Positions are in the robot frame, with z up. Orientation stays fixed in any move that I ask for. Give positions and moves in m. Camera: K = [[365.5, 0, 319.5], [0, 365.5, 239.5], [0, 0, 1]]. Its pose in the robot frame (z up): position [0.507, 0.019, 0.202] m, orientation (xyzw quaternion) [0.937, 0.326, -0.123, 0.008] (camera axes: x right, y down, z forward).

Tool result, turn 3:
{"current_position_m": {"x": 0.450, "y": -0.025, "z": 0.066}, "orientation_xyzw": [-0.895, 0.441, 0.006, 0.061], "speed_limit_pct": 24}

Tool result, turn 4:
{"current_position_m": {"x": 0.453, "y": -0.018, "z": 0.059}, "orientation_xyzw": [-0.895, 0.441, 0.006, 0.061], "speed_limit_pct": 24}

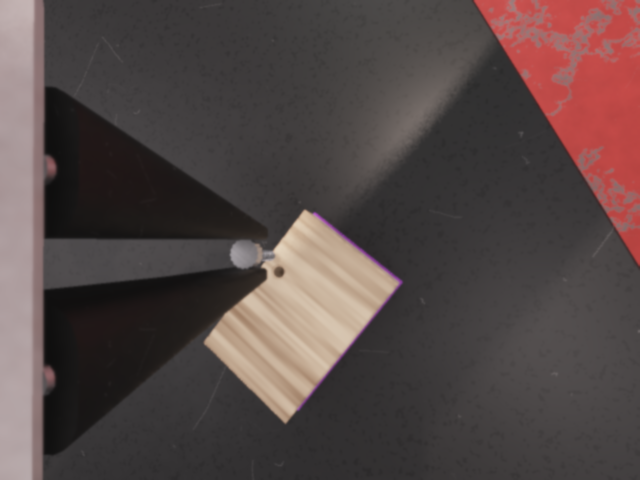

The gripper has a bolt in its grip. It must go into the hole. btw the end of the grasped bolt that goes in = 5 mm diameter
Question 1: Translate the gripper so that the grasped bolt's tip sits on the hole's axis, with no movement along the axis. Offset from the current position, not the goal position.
{"x": 0.006, "y": -0.005, "z": 0.000}

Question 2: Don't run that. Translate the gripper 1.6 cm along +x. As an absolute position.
{"x": 0.469, "y": -0.018, "z": 0.059}

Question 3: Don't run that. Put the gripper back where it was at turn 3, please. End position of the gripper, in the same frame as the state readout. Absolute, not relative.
{"x": 0.450, "y": -0.025, "z": 0.066}
